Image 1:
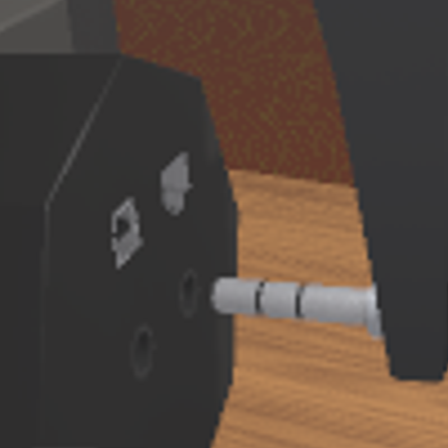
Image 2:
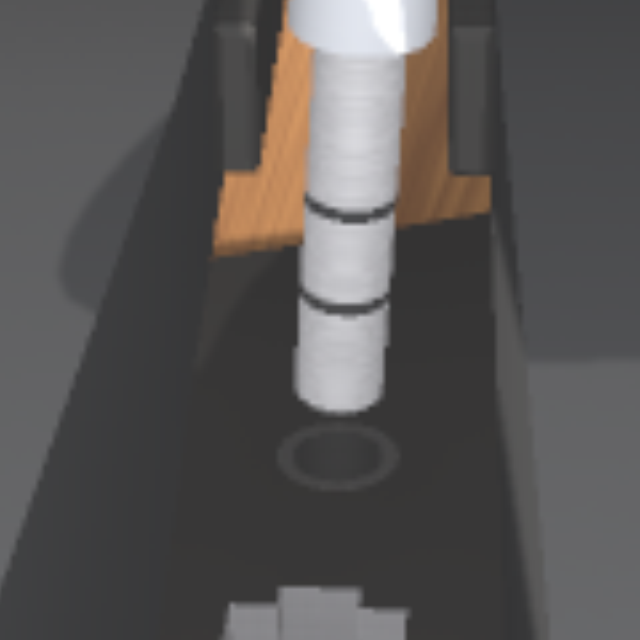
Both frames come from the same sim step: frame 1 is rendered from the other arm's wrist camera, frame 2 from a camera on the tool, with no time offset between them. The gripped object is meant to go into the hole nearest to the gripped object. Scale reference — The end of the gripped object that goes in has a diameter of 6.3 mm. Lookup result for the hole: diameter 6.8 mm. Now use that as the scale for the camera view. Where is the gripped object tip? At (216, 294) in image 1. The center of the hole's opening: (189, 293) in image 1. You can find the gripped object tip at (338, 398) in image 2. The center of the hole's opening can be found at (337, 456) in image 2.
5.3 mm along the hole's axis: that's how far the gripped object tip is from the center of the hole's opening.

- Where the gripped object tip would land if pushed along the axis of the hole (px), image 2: (339, 457)
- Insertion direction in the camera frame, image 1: [-0.94, -0.03, 0.33]
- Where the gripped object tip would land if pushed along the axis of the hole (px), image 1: (189, 292)
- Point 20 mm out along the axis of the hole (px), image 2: (333, 221)
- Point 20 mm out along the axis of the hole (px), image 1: (293, 299)
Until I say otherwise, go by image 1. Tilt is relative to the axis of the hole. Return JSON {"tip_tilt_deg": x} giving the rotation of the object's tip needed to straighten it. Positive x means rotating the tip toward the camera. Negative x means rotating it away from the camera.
{"tip_tilt_deg": 4}
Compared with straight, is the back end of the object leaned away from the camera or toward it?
Toward the camera
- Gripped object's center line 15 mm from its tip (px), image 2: (349, 220)
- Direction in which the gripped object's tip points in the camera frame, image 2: [-0.07, 0.94, 0.33]
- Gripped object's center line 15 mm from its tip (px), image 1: (293, 301)
